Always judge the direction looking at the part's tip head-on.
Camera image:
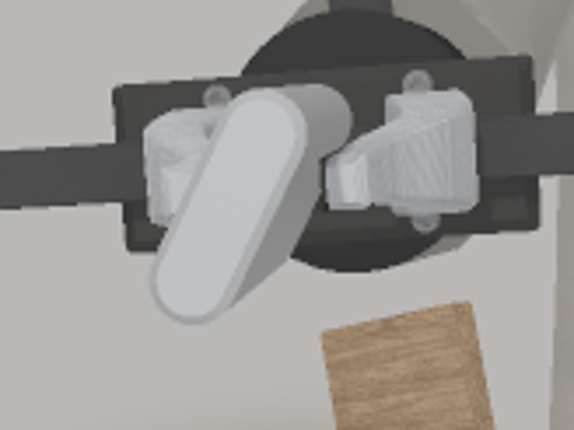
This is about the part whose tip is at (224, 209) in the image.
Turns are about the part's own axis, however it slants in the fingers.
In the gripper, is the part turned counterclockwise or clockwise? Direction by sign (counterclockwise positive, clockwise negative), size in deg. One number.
-30
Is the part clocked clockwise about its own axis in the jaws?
yes
